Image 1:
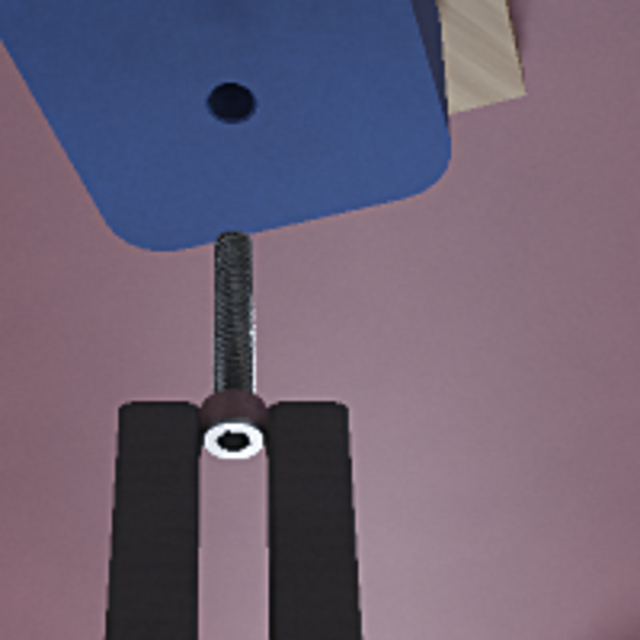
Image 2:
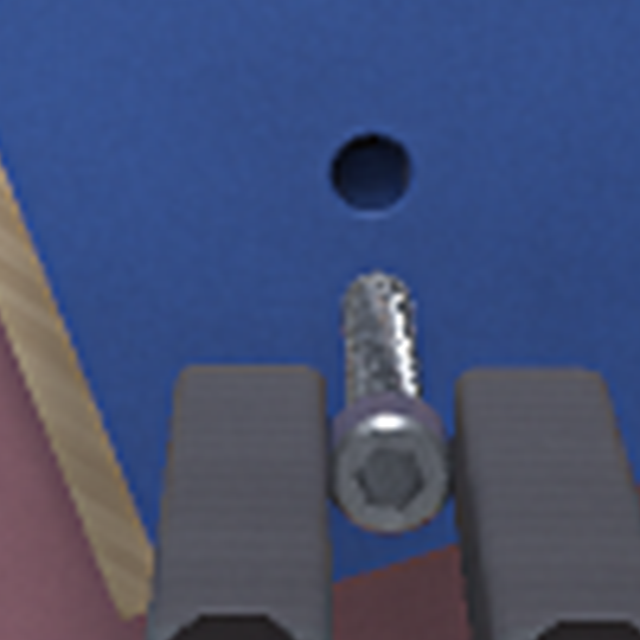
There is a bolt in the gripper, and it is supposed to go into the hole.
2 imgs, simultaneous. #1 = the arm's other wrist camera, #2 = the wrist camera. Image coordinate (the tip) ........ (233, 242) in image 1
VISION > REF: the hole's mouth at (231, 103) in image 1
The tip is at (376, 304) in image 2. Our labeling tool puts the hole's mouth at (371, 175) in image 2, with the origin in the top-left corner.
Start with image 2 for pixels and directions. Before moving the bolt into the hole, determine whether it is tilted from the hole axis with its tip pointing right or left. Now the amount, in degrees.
2° right
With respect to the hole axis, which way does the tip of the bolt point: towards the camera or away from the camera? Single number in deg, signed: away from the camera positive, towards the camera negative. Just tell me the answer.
0
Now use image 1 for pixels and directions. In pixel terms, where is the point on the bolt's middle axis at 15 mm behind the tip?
(233, 353)
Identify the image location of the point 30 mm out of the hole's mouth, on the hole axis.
(220, 297)
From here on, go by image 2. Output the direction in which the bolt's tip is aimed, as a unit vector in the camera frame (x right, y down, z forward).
[0.01, -0.33, 0.94]
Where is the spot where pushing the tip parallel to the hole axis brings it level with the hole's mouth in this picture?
(354, 187)
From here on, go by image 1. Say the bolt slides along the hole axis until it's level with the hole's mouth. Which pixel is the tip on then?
(240, 97)
